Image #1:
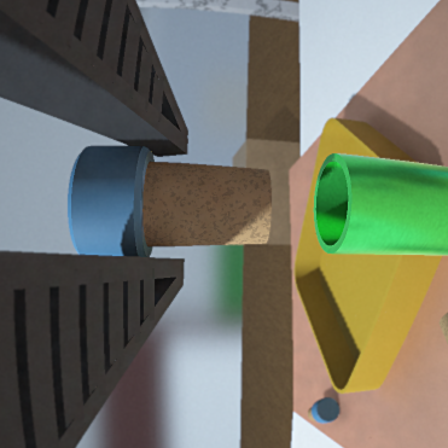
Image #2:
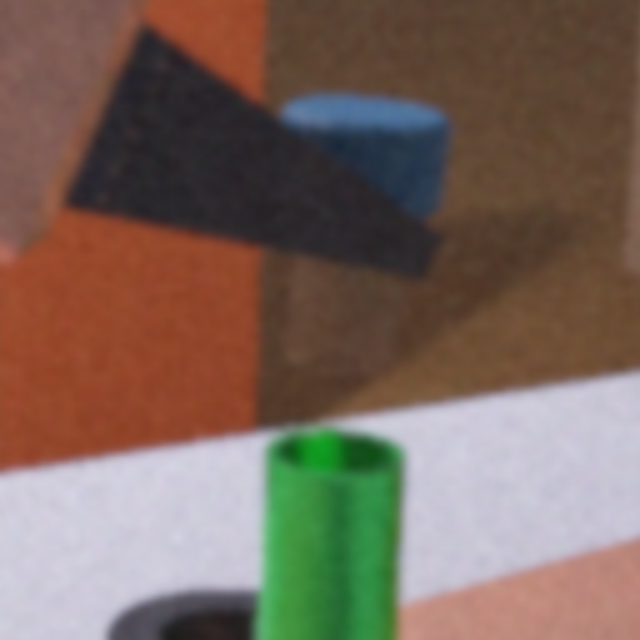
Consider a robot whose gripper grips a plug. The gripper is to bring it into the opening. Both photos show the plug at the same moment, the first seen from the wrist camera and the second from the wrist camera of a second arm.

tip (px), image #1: (266, 206)
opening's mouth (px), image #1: (330, 203)
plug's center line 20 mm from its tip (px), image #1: (157, 204)
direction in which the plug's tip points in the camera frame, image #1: [0.99, 0.02, 0.10]
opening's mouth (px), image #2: (335, 452)
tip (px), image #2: (337, 361)
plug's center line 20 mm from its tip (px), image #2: (355, 216)
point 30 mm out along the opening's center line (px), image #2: (342, 238)
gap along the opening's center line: 13 mm
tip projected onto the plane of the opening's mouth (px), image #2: (334, 448)
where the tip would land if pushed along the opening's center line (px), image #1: (329, 209)
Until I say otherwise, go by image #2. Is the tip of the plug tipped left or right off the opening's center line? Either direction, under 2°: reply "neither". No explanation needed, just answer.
left
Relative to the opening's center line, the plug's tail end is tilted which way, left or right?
right
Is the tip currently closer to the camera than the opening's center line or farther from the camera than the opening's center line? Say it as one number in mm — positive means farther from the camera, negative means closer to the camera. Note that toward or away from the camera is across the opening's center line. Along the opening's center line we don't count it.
1
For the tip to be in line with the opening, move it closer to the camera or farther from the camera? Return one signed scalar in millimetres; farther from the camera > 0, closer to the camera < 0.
-1
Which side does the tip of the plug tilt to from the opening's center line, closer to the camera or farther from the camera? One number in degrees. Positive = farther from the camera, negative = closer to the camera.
-3.0
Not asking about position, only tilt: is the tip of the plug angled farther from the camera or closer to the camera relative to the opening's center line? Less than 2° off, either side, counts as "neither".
closer
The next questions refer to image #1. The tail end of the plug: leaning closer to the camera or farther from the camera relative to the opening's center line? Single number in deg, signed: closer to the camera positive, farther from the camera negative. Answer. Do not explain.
-5.6
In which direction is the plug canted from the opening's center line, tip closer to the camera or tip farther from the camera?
closer
